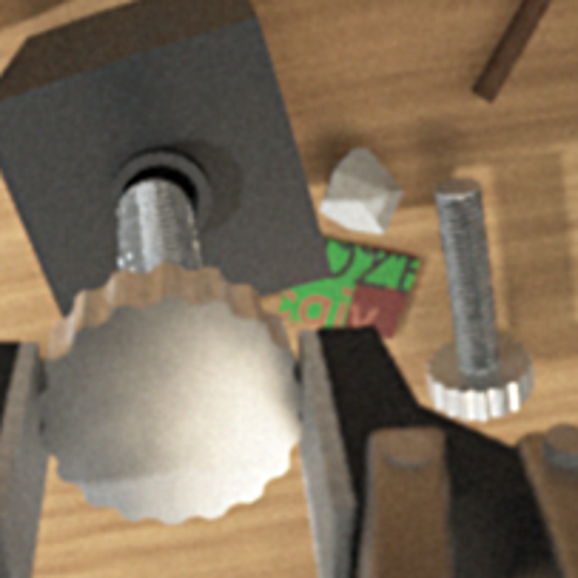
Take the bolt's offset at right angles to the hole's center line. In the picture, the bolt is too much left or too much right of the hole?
Too much left
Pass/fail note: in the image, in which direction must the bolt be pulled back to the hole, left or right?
Right
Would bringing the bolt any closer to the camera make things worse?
Yes
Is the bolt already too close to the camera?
Yes
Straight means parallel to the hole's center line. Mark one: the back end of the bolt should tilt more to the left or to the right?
left
